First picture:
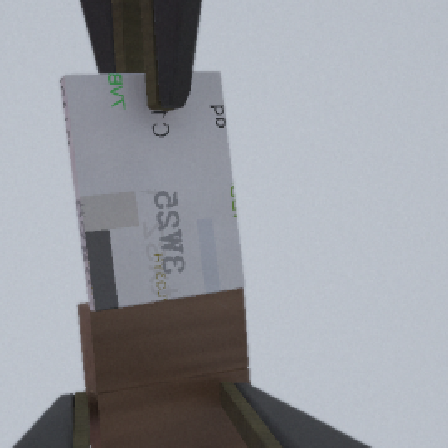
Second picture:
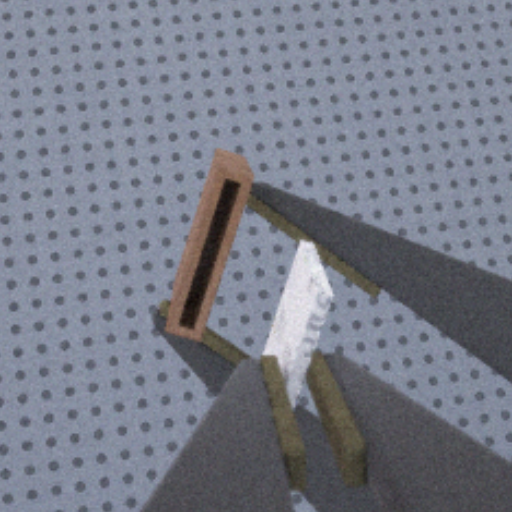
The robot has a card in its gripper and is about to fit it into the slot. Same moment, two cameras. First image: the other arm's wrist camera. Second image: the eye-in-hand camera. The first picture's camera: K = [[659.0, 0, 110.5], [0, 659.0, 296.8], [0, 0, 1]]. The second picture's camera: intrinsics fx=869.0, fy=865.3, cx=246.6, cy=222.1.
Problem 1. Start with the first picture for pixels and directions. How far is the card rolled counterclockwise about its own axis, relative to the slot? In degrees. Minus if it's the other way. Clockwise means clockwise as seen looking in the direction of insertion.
1
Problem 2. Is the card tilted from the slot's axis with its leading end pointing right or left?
Right
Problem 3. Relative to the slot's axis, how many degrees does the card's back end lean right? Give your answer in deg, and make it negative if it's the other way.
-2
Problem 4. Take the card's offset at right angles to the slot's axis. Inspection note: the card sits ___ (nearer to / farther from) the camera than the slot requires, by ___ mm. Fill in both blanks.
Nearer to, 14.8 mm
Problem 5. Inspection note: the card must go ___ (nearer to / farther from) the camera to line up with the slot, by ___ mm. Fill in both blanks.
Farther from, 14.8 mm
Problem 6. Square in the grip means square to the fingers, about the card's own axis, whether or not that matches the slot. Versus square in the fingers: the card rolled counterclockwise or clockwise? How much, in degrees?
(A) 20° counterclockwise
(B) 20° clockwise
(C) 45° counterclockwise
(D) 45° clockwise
B
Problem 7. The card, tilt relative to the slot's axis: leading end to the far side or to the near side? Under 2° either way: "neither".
neither
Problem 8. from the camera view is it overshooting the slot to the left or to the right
to the right
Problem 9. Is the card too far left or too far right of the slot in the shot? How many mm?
Right, 1.2 mm
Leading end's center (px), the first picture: (170, 299)
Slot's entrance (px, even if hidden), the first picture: (162, 294)
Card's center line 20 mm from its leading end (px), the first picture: (153, 159)
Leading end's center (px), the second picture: (283, 312)
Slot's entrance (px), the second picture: (209, 255)
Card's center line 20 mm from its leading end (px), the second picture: (289, 352)
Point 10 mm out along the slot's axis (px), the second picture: (209, 268)
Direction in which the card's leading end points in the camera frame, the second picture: [0.00, -0.17, 0.99]
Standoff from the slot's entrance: 0.5 mm
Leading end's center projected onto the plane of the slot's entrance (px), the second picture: (283, 311)
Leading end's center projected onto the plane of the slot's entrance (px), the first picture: (170, 303)
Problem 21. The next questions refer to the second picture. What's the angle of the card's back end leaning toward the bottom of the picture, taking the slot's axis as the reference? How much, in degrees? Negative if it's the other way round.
1
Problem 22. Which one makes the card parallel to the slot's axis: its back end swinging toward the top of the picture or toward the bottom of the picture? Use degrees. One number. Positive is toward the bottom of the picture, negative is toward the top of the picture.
-1
